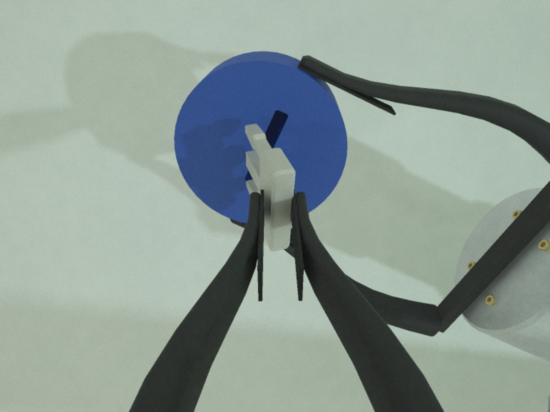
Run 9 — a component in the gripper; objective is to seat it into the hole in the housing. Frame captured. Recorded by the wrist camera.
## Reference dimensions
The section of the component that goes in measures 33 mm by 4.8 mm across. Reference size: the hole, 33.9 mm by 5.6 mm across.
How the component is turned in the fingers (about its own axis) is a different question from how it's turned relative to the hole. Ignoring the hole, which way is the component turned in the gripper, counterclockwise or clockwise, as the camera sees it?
It's turned clockwise in the gripper.
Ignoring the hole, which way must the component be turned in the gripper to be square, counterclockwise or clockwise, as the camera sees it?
It must be turned counterclockwise in the gripper.
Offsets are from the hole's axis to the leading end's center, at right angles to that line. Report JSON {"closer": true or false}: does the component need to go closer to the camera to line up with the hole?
{"closer": true}
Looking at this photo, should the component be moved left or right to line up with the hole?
It should be moved right.
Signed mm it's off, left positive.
5 mm
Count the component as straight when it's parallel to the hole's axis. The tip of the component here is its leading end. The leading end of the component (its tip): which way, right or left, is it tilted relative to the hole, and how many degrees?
Left, 24°
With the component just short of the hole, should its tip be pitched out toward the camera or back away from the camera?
Back away from the camera
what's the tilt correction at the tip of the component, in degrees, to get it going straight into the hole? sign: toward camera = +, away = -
-8°
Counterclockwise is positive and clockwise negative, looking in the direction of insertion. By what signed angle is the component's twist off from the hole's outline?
+24°
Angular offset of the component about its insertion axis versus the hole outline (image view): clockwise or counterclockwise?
counterclockwise
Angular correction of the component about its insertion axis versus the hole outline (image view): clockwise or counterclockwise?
clockwise
